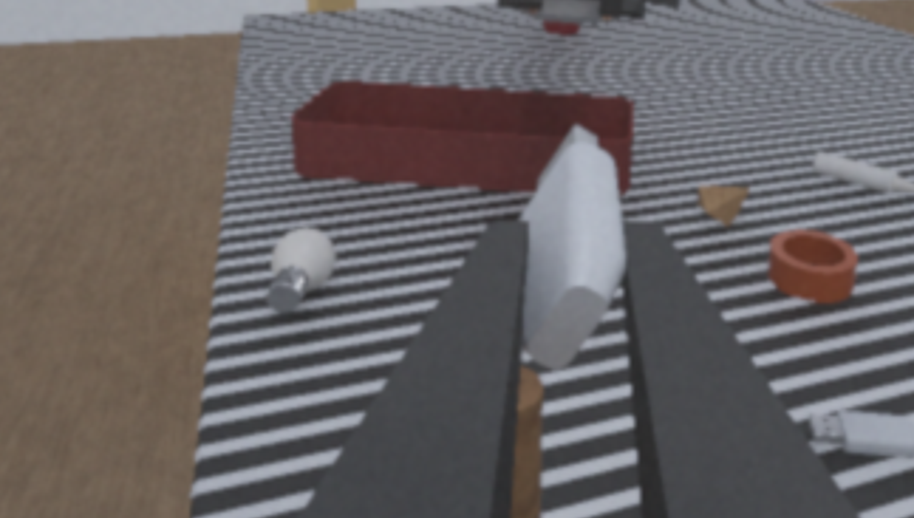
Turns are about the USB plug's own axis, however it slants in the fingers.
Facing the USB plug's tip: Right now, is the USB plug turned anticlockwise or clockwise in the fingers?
anticlockwise
